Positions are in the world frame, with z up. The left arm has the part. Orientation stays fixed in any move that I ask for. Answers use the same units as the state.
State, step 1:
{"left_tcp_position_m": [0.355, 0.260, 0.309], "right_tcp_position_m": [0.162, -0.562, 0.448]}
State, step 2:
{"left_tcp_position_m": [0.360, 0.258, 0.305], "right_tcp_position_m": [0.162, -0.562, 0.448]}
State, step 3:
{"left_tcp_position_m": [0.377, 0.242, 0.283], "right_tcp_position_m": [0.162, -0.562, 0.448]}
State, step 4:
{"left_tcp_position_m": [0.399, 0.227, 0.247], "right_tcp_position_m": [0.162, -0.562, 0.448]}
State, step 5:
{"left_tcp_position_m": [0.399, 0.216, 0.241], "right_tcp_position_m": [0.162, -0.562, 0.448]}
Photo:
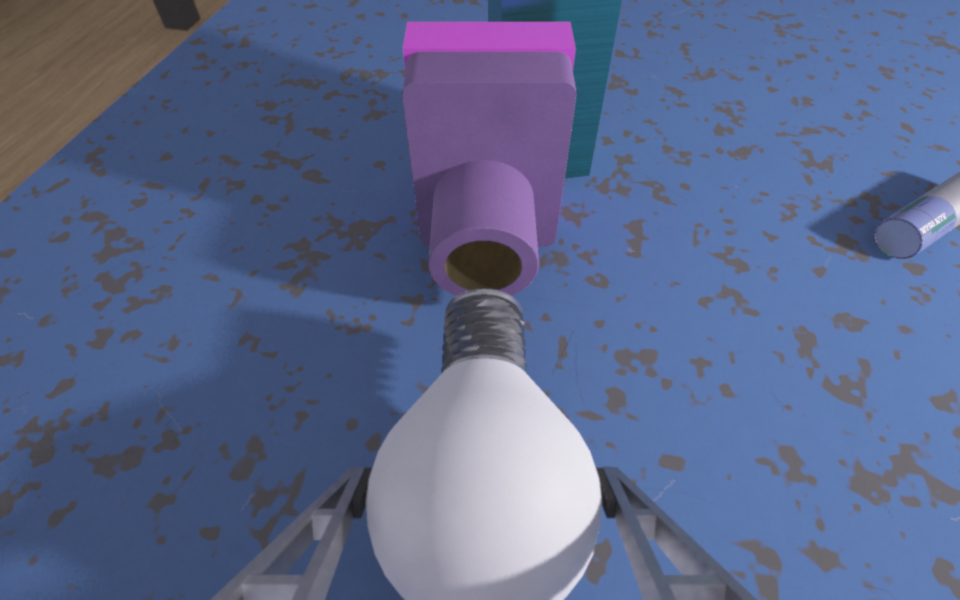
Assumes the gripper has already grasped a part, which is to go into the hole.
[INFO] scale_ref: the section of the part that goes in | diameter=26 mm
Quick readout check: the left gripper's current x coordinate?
0.399
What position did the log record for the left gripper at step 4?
[0.399, 0.227, 0.247]
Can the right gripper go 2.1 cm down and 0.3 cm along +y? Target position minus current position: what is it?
[0.000, 0.003, -0.021]
